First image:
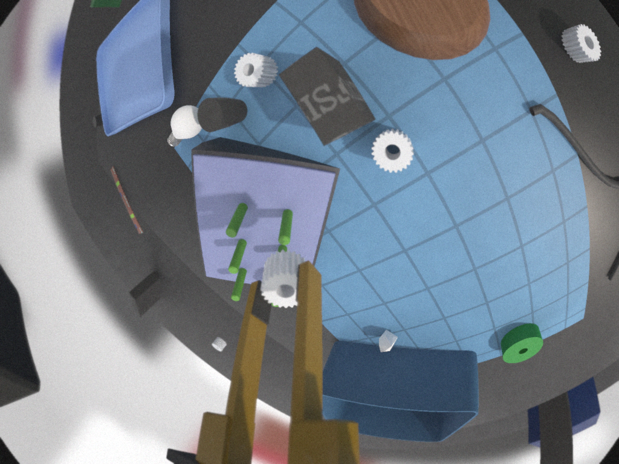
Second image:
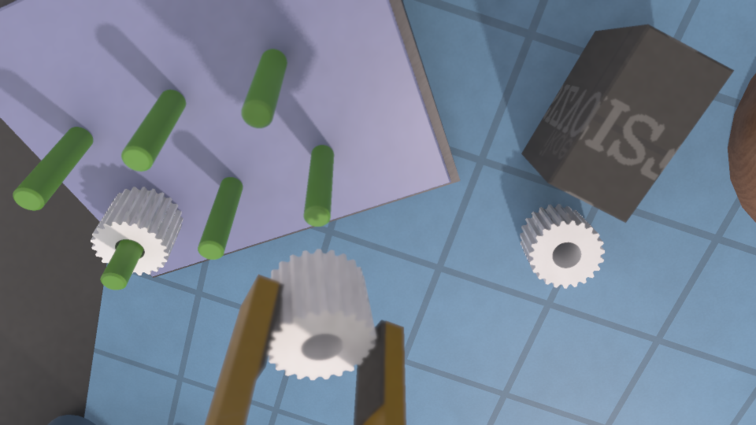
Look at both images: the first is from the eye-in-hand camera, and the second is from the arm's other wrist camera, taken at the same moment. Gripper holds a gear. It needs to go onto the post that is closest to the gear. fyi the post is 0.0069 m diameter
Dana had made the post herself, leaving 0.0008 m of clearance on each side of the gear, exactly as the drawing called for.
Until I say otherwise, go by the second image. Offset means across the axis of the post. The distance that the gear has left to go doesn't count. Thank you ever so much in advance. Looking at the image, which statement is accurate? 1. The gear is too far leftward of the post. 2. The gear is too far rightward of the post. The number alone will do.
2
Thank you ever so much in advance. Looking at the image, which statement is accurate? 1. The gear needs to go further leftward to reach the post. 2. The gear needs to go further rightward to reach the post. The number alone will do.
1
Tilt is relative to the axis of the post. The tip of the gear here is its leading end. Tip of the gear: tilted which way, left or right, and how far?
7° to the left
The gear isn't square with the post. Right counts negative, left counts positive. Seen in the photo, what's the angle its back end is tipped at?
-7°
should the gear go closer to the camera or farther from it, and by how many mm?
closer to the camera, 2.5 mm
